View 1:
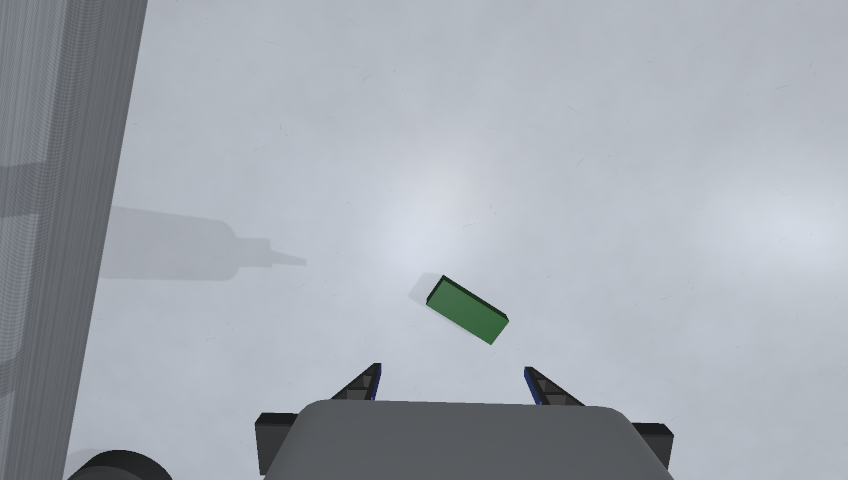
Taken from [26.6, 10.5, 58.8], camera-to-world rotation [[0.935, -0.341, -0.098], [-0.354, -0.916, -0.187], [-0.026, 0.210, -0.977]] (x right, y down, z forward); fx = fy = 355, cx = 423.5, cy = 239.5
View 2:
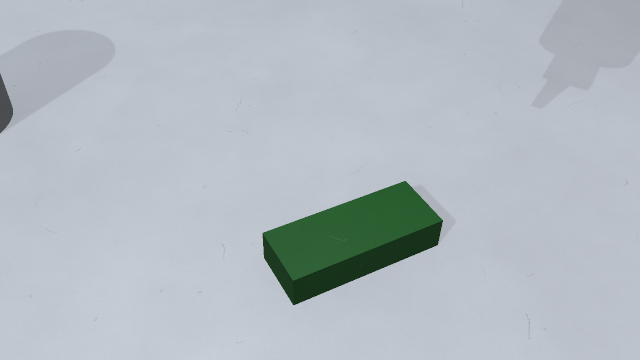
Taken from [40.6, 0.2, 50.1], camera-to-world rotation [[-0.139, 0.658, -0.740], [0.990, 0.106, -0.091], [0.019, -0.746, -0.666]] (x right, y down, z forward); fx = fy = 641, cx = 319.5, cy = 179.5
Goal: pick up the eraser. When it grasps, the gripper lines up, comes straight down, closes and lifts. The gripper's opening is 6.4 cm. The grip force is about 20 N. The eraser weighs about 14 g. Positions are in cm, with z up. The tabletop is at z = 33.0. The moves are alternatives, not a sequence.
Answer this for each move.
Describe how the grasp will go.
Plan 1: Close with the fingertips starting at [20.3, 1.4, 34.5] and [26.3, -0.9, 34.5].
The fingers miss it, and close on air.
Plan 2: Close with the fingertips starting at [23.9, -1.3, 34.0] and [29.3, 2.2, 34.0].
It's held firmly, and lifts cleanly.
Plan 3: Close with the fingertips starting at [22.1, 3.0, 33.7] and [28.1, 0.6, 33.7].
It slips out as the fingers close.
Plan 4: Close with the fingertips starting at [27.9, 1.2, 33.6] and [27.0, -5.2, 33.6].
A finger catches its edge, and pushes it aside.
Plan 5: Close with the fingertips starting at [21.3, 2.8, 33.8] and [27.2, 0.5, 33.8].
It slips out as the fingers close.
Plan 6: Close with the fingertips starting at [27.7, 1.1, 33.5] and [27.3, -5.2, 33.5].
A finger catches its edge, and pushes it aside.
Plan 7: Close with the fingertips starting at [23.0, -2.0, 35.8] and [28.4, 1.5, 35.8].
The fingers miss it, and close on air.
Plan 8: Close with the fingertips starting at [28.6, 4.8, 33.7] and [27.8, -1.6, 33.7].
A finger hits the eraser on the way in.
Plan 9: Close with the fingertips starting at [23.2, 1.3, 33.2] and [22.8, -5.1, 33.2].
A finger hits the eraser on the way in.
